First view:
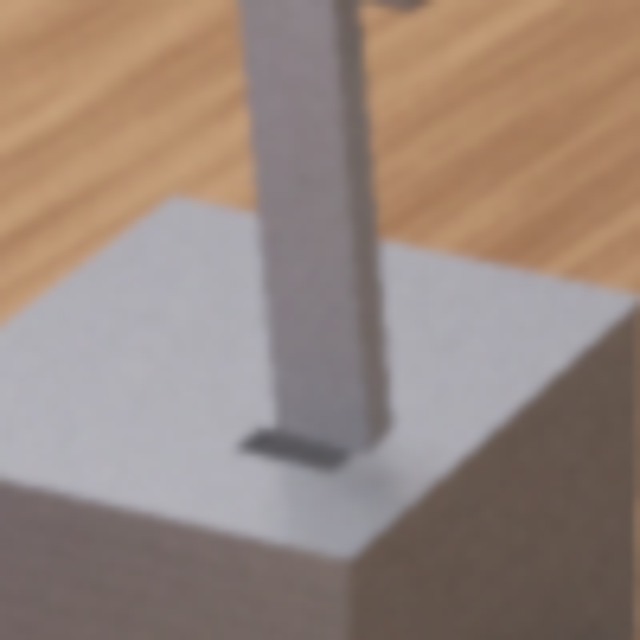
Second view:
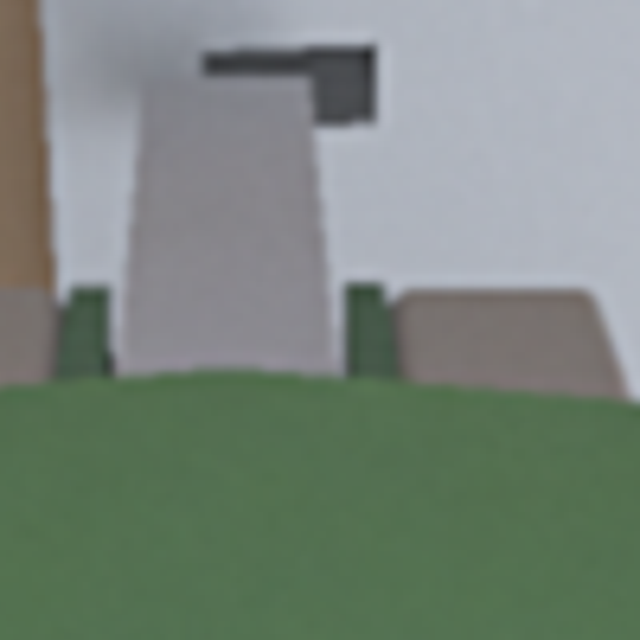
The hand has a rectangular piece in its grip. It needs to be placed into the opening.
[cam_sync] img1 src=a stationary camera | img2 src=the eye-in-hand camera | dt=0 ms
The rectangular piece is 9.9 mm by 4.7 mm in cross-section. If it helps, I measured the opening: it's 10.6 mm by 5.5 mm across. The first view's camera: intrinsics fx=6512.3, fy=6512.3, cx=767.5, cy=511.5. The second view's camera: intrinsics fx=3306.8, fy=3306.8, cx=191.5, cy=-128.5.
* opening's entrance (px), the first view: (296, 449)
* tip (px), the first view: (334, 429)
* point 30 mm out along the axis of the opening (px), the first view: (291, 155)
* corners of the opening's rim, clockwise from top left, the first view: (231, 449), (259, 426), (360, 449), (332, 472)
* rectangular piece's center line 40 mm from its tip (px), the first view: (305, 69)
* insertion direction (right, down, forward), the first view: [-0.02, 0.89, 0.46]
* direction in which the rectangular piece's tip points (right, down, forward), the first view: [0.03, 0.79, 0.61]
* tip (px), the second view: (226, 115)
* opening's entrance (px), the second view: (290, 88)
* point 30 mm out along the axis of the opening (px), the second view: (322, 332)
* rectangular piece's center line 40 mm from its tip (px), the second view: (227, 335)
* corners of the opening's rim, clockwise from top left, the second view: (200, 51), (377, 43), (378, 125), (203, 133)
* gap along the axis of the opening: 2.9 mm
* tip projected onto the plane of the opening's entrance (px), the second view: (224, 95)
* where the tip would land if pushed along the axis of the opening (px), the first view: (335, 456)
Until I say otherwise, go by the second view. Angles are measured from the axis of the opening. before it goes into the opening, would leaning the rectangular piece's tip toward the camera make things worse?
no
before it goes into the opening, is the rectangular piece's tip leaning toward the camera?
no
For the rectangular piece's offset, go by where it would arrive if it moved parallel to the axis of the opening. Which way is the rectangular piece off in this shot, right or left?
It's off to the left.
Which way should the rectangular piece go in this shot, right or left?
It should go right.
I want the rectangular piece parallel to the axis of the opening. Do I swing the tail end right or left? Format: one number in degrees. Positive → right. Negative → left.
1
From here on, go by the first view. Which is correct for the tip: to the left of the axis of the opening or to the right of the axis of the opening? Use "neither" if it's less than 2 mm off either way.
right
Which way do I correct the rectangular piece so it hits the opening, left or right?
left
